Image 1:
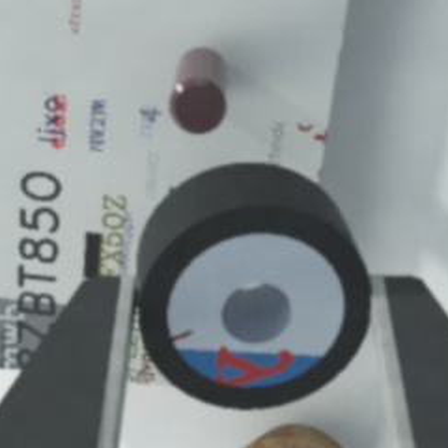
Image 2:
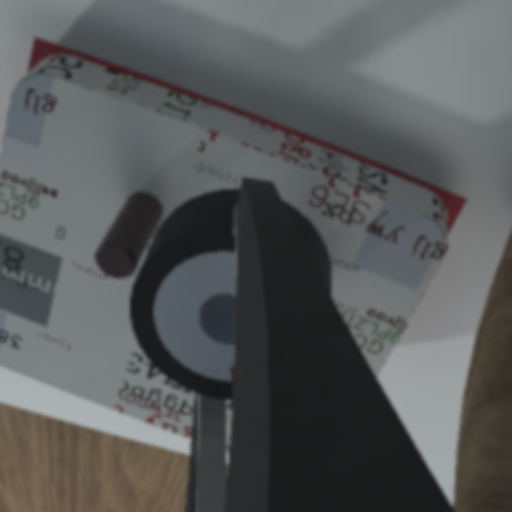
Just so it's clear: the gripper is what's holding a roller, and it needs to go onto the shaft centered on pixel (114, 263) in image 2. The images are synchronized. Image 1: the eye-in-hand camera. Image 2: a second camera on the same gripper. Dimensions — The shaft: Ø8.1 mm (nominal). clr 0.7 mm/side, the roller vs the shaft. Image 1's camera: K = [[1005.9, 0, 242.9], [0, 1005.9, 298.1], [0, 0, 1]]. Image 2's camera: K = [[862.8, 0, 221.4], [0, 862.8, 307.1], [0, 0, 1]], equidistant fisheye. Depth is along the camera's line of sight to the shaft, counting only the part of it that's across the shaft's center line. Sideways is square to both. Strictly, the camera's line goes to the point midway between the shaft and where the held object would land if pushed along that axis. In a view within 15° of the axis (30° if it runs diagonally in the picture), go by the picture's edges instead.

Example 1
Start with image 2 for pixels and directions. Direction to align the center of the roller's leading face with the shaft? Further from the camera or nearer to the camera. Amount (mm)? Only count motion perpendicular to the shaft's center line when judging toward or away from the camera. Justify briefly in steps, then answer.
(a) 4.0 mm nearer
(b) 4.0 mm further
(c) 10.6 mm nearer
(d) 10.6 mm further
Image 2: leading end at (239, 271), shaft at (114, 263)
Image 1: leading end at (244, 260), shaft at (197, 108)
Let g be the gap along the axis, d the offset away from image 2's camera, and s the offset to the right in image 2
s ≈ 20.8 mm
In image 2 it looks -9.0 mm out along the axis: 0.62 g + 0.78 d - 0.08 s = -9.0
In image 1 it looks 9.8 mm across the axis (right is positive): -1.0 d - 0.04 s = 9.8
Solving: g = 1.5 mm, d = -10.6 mm
=> d
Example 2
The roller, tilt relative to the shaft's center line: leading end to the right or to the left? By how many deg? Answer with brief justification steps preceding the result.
Leading end at (239, 271)
10 mm back along its center line: (232, 301)
If it were straight, that would be at (228, 305)
The difference has a component of 2.0 px to the right
At about 6.14 px/mm, that's 2.0 / 6.14 = 0.3 mm
Its rear end leans asin(0.3 / 10) = 2° that way, so its leading end points to the left
=> Left, 2 degrees
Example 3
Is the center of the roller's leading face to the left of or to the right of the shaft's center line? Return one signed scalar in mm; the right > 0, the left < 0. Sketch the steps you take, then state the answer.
Leading end at (239, 271), shaft at (114, 263)
Gap along the axis ≈ 1.9 mm
Pushed straight on, it lands at (241, 265)
Its miss has a component of 117.5 px to the right
Scale that way ≈ 5.65 px/mm
Offset = 117.5 / 5.65 = 20.8 mm
=> 20.8
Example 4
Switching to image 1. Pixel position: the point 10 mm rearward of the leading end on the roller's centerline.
(252, 293)
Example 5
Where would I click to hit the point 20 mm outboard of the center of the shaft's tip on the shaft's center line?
(191, 153)
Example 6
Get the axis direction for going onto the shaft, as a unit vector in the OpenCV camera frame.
[0.00, -0.45, 0.89]
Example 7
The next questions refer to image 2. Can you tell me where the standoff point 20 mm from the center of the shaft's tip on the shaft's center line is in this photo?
(78, 329)
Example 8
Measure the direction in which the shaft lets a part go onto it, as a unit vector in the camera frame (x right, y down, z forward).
[0.20, -0.58, 0.79]
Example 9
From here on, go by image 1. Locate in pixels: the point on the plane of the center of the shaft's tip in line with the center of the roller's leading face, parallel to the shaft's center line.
(244, 255)
